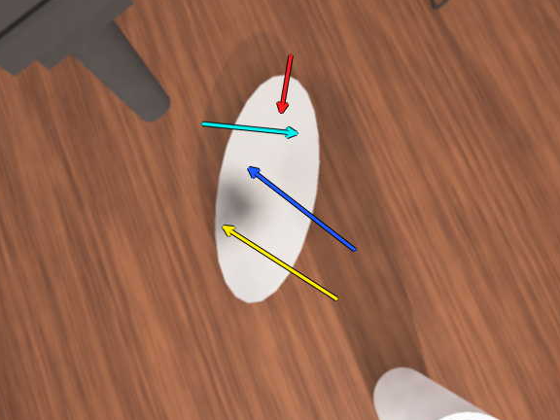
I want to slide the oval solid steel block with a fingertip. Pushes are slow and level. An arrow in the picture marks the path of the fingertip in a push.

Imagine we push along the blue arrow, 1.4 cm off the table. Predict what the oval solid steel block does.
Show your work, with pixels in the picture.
The push goes from (354, 249) to (249, 168).
In the picture, it goes mostly left.
The center of mass is at (267, 186).
The push's line passes through the center of mass.
Pushing left, through the center of mass, slides it with almost no turn.
Answer: It slides along with almost no turn.
